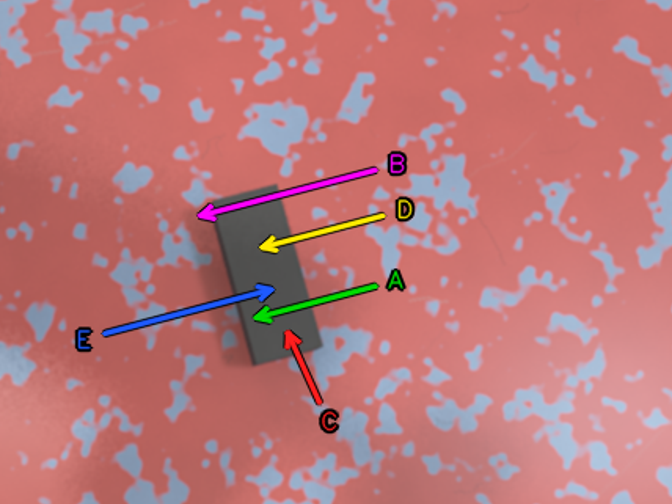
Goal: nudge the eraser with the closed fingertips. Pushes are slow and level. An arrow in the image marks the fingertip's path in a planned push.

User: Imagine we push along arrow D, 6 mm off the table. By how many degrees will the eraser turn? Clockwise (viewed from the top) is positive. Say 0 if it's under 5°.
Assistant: -34
